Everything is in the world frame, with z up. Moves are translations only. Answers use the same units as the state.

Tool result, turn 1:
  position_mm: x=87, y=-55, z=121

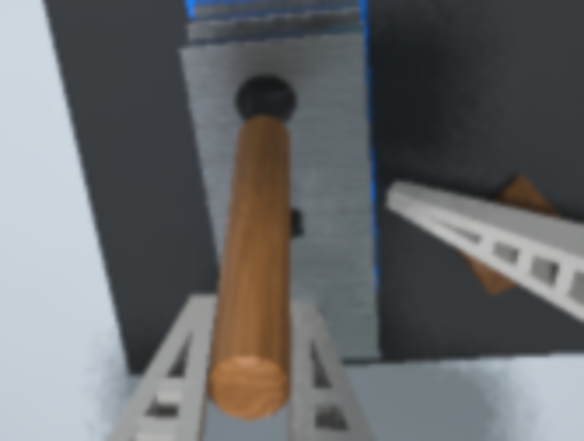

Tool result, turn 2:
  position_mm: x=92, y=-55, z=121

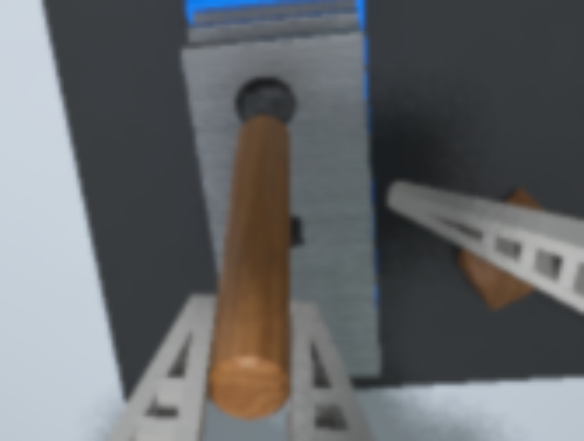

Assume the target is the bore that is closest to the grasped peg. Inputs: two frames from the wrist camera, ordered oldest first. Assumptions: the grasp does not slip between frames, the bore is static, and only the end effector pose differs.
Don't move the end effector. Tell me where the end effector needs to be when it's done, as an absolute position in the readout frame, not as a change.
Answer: x=92, y=-55, z=121
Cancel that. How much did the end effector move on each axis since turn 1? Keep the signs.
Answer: x=5, y=0, z=0
